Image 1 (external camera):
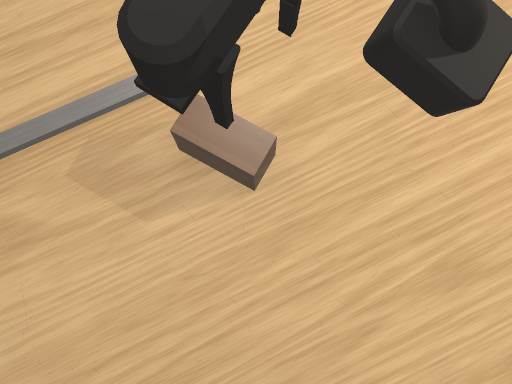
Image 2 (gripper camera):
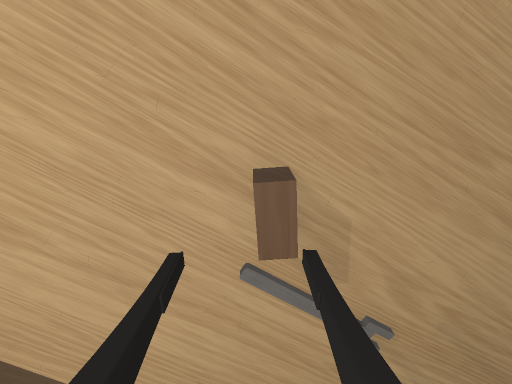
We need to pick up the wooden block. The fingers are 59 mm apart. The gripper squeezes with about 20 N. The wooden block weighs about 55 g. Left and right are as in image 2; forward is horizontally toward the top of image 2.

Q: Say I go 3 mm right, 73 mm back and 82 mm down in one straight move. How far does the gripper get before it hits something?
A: All the way
